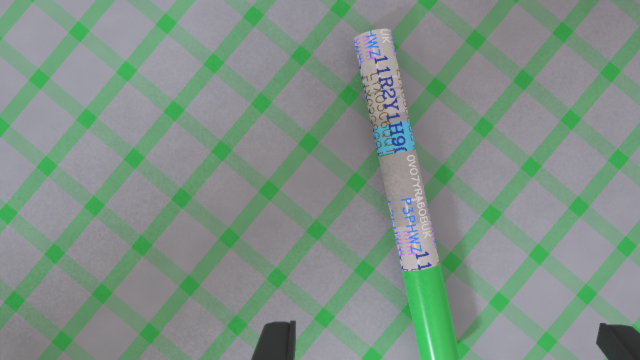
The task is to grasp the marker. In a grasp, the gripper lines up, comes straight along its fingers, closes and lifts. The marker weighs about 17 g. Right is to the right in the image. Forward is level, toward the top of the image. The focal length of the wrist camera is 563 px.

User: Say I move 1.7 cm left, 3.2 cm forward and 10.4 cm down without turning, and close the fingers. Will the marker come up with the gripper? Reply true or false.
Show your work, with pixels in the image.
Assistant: Open fingertips: (266, 191) and (437, 192)
Their height above the table: 0.6 cm
Way in: clear.
The fingers overlap it by 1.2 cm from their tips.
Width at the pads: 1.6 cm
Once gripped, the pads press on it about 5° from head-on.
Weight: about 17 g
Center of mass: (406, 197)
The pads can hold that.
Answer: true
